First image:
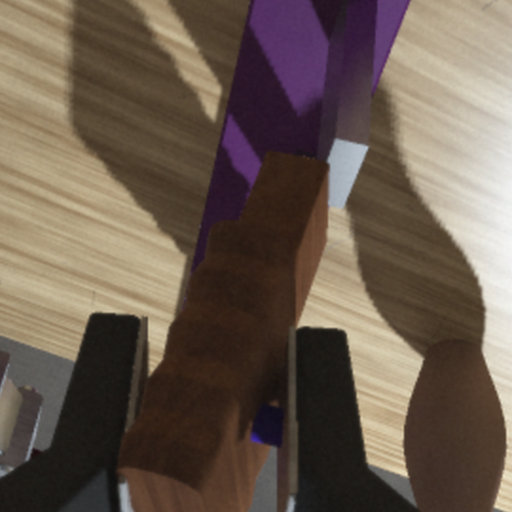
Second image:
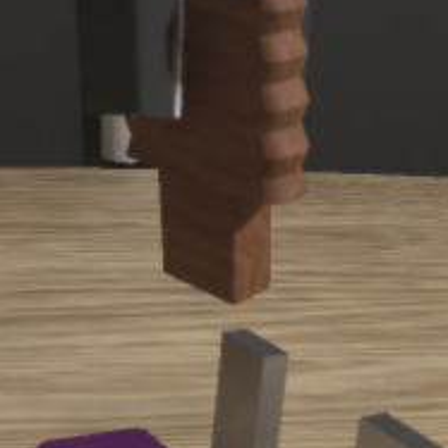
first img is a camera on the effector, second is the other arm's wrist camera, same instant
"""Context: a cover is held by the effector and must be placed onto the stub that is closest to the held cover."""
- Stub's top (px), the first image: (339, 175)
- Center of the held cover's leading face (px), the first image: (298, 197)
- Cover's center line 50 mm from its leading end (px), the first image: (201, 458)
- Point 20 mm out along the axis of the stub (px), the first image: (332, 260)
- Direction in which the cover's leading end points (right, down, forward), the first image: [0.31, -0.85, 0.42]
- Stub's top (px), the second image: (255, 342)
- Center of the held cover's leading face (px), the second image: (215, 280)
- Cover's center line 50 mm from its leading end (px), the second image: (206, 29)
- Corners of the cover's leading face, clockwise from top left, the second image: (161, 273), (199, 256), (271, 288), (233, 306)
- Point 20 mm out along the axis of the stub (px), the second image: (264, 244)
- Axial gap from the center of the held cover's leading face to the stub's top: 12 mm
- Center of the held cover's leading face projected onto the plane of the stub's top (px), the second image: (211, 338)
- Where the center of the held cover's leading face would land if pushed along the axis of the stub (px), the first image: (304, 147)

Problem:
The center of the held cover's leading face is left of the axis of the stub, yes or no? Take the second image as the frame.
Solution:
Yes

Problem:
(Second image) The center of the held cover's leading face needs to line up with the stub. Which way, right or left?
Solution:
Right

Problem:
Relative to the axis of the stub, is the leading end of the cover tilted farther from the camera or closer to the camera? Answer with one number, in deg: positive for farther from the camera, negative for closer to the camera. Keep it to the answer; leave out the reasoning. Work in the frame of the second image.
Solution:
+11

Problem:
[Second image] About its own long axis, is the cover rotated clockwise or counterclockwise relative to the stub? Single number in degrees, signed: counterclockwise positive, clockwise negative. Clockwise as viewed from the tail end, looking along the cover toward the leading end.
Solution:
+14

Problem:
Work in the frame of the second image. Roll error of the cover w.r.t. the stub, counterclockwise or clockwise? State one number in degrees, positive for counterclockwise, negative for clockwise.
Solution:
+14

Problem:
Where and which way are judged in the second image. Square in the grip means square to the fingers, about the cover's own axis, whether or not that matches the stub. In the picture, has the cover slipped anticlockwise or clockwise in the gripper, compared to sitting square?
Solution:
anticlockwise

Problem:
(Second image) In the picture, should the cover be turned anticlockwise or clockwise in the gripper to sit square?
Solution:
clockwise

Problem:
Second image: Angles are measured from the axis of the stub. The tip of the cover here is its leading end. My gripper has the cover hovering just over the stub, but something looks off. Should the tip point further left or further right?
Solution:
Further left.

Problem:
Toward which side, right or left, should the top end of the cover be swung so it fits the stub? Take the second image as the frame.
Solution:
right
